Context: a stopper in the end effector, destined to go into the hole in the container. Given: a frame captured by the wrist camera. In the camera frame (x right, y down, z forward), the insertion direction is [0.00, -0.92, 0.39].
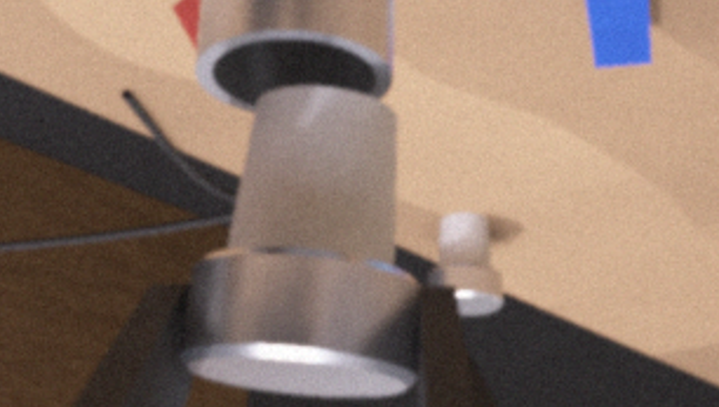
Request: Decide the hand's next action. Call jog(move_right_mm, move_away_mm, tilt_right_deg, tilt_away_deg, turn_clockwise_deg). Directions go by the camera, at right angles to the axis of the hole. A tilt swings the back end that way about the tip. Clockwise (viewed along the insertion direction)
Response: jog(-3.8, -3.3, 4, -4, 0)
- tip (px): (327, 113)
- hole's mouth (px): (294, 77)
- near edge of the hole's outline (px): (295, 38)
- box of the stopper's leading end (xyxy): [257, 86, 397, 138]
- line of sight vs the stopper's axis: 69°
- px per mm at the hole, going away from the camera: 4.1
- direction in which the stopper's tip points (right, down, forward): [0.08, -0.94, 0.32]
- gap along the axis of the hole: 2.6 mm
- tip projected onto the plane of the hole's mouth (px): (328, 92)
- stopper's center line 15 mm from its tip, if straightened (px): (323, 240)
